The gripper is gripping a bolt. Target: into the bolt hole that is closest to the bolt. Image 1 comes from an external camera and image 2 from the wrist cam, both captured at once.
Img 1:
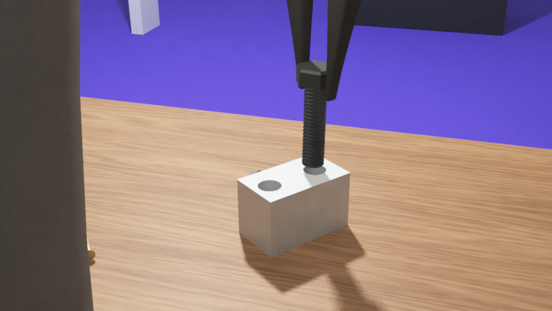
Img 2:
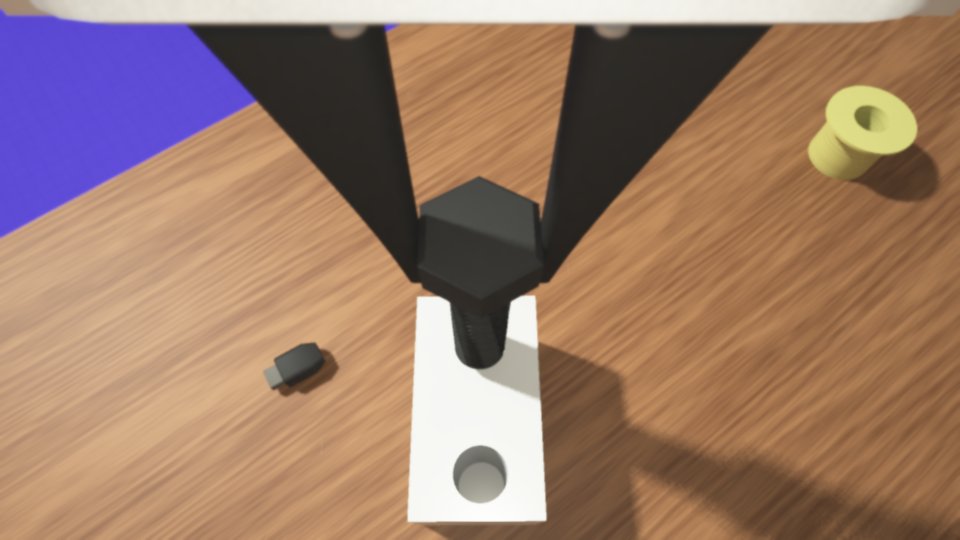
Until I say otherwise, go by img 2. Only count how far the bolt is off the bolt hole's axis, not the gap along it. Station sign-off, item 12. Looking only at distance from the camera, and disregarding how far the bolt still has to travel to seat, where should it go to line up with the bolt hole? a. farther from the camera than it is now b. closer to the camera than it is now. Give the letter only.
a

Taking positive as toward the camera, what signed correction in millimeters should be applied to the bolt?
-2 mm
